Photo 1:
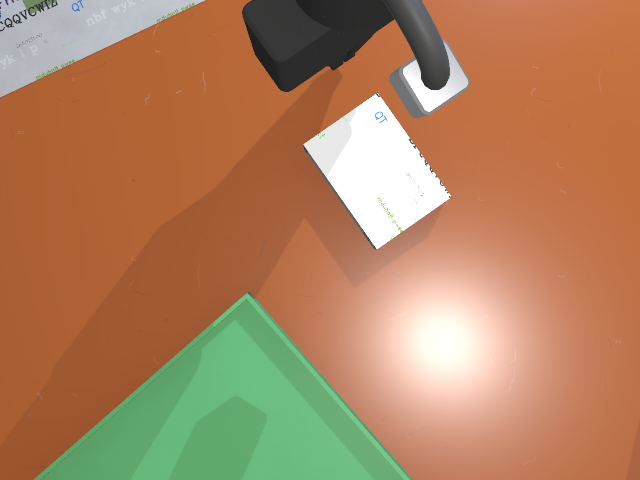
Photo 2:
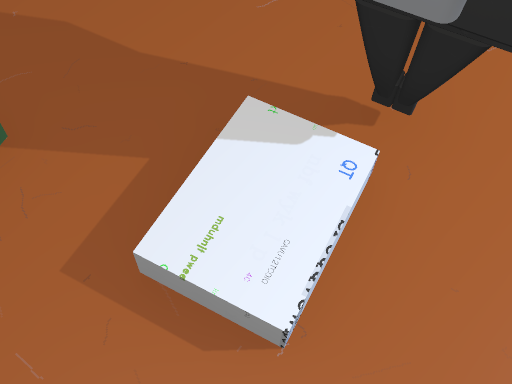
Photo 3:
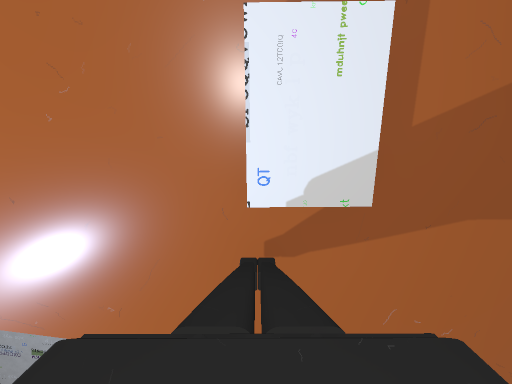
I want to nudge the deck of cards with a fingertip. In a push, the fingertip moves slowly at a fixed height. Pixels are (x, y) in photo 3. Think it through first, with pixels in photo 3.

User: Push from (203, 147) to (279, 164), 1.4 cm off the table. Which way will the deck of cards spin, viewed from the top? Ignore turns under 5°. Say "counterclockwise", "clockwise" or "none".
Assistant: Center of mass: (308, 117)
Looking along the push, its line passes 2.7 cm right of the center of mass.
Pushing on the right turns it counterclockwise.
Answer: counterclockwise
